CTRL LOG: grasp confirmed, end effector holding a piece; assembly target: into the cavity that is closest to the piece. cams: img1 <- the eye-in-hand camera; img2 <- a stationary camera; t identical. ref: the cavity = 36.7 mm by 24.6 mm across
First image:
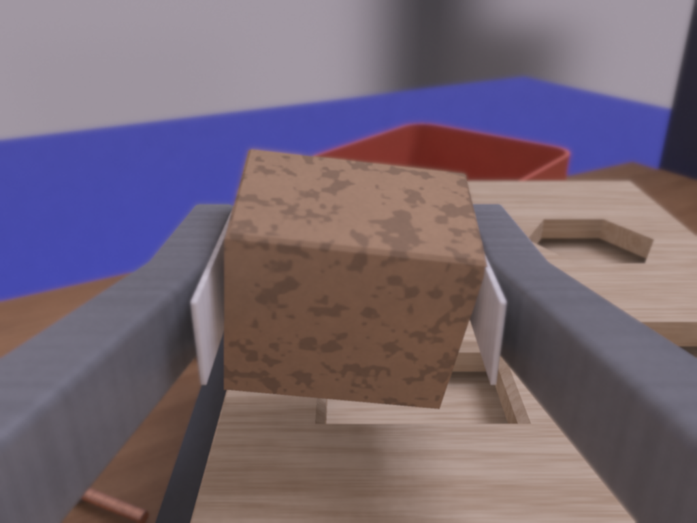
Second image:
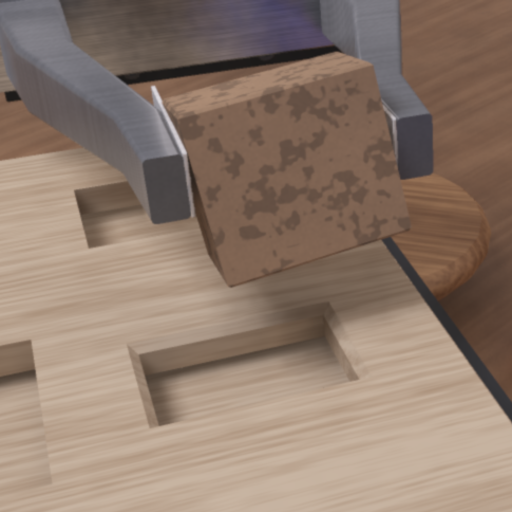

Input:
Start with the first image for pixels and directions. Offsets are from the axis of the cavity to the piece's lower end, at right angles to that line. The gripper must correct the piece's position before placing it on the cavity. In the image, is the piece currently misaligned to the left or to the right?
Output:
To the left

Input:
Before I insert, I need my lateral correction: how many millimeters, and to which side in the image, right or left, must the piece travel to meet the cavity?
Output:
15.7 mm, right

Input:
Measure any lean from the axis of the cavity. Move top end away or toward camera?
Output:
away

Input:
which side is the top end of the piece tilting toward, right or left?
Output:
right

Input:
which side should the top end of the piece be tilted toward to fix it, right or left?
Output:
left

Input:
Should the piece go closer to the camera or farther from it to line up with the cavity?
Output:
Farther

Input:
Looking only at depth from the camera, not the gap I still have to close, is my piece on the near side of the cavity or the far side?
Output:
It's on the near side.

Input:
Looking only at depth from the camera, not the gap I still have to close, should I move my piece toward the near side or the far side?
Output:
Toward the far side.
